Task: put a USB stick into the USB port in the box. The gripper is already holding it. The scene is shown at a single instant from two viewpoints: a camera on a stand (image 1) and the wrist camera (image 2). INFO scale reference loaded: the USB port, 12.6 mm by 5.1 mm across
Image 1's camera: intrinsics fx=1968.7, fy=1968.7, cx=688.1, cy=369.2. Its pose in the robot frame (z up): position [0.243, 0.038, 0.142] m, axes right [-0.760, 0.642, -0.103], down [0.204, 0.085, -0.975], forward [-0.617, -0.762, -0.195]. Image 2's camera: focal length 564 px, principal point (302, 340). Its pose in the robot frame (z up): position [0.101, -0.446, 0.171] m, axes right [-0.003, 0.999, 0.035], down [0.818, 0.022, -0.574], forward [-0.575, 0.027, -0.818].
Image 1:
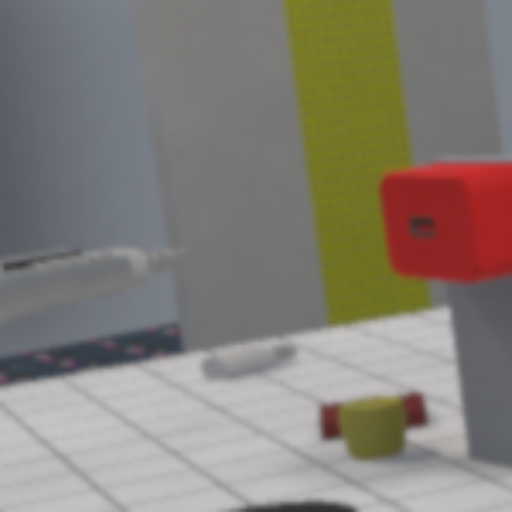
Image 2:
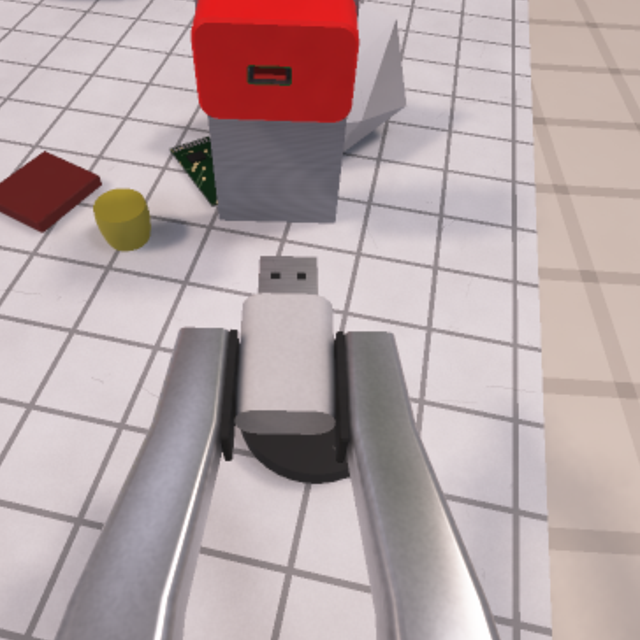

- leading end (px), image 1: (176, 258)
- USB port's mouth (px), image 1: (422, 227)
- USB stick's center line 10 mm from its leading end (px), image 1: (141, 264)
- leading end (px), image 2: (288, 262)
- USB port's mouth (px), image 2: (269, 75)
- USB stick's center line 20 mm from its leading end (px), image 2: (286, 340)
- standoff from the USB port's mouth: 8.04 cm
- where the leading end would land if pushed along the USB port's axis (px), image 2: (293, 60)
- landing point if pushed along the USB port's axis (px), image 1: (433, 211)

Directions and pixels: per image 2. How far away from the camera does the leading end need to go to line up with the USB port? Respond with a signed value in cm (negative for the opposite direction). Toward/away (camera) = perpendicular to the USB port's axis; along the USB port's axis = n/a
0.51

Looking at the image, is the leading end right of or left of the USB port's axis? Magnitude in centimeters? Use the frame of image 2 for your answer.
0.68 cm right

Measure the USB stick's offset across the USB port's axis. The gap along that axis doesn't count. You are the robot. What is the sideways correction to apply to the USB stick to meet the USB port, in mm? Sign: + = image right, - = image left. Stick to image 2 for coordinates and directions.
-6.8 mm

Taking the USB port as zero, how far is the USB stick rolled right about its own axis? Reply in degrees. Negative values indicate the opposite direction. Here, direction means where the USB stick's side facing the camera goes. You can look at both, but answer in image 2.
0

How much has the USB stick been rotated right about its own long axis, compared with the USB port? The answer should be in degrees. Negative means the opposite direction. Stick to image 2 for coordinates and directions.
0

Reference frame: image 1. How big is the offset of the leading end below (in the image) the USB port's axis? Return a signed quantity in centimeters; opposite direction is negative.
-0.39

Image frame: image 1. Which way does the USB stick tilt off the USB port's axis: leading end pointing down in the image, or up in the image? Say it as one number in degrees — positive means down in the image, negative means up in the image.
0
